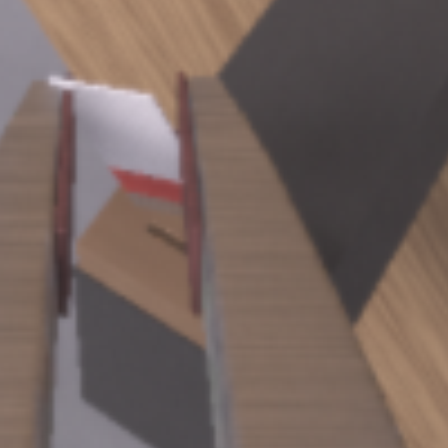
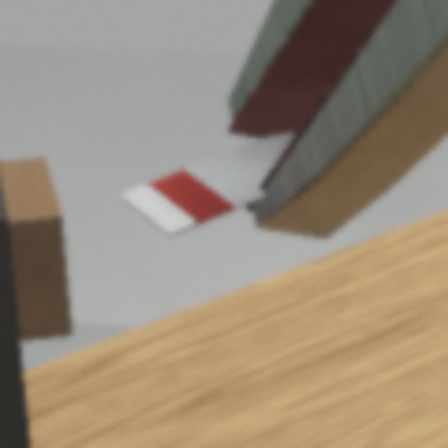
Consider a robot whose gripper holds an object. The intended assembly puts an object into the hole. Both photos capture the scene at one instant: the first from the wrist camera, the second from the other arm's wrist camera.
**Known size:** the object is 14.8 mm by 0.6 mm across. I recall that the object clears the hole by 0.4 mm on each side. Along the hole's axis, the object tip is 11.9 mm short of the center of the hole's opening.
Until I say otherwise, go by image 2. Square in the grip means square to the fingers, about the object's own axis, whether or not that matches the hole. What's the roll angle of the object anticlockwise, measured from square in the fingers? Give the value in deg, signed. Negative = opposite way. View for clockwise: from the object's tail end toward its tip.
-25.5

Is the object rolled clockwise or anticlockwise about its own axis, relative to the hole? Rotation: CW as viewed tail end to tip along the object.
Anticlockwise

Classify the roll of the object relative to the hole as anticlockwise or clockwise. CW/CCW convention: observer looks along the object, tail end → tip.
Anticlockwise

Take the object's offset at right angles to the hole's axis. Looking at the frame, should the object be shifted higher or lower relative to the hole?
Lower

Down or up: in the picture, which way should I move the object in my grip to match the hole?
down

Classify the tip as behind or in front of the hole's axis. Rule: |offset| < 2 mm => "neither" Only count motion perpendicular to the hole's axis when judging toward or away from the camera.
neither

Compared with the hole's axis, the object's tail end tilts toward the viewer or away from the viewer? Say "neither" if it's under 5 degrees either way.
Away

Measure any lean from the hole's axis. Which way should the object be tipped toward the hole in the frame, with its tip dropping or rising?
rising
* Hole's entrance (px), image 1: [196, 254]
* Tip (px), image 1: [183, 215]
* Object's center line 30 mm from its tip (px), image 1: [99, 88]
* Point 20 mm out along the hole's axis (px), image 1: [199, 172]
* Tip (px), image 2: [144, 215]
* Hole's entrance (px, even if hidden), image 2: [58, 242]
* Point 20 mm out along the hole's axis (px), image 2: [206, 226]
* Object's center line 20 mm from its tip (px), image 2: [272, 162]
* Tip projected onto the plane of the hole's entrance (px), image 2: [56, 225]
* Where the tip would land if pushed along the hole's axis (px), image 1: [182, 261]
